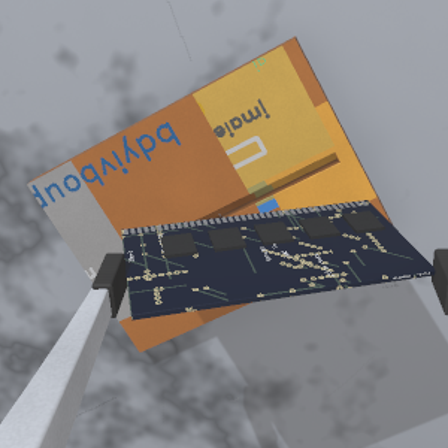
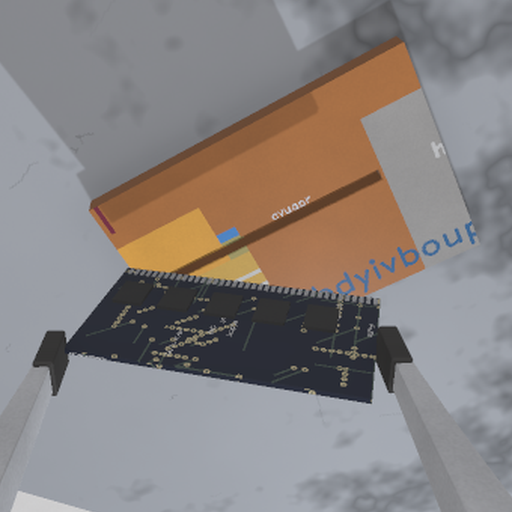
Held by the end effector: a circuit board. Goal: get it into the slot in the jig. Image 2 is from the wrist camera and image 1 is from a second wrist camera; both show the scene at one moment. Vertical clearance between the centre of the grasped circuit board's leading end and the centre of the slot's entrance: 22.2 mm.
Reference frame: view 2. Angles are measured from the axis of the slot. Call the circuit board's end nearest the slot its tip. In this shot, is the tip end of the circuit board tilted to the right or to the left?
It's tilted to the right.
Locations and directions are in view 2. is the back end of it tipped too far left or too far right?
left
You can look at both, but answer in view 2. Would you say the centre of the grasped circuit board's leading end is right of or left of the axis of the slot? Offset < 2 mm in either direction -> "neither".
left
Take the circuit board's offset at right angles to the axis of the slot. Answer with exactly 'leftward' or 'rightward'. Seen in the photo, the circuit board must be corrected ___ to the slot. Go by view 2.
rightward
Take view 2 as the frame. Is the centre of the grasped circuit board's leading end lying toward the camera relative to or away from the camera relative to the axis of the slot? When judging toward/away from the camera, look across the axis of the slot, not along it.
away
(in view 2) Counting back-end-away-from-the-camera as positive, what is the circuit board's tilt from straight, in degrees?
-7.7 degrees
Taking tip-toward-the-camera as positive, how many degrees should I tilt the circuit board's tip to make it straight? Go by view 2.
7.7 degrees
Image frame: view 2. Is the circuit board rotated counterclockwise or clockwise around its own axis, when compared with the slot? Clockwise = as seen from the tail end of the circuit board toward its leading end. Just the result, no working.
clockwise
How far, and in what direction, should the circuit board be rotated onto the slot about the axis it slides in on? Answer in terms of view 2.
27.4 degrees counterclockwise
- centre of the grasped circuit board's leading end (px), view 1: [249, 216]
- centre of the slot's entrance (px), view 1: [232, 209]
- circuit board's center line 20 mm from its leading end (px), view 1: [264, 245]
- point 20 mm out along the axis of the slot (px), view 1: [225, 231]
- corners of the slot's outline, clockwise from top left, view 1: [133, 251], [334, 153], [339, 162], [138, 260]
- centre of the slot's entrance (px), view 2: [265, 231]
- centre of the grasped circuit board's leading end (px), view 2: [247, 284]
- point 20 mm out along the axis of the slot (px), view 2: [273, 262]
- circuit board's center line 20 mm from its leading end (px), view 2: [232, 318]
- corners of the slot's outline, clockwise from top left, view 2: [157, 278], [378, 169], [382, 179], [163, 286]
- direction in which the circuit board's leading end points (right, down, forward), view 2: [0.28, -0.45, 0.85]
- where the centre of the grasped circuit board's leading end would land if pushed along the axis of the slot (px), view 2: [241, 248]
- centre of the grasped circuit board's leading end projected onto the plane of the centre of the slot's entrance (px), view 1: [254, 192]
